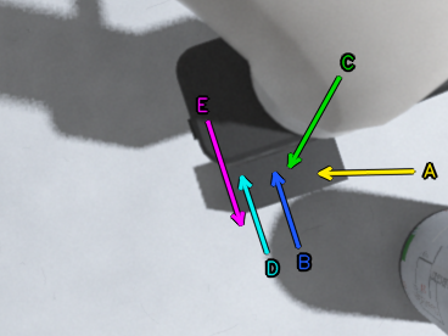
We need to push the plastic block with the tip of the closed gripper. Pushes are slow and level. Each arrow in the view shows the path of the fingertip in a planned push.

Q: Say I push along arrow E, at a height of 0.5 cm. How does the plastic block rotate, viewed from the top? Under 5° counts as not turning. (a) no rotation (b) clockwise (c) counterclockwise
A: c
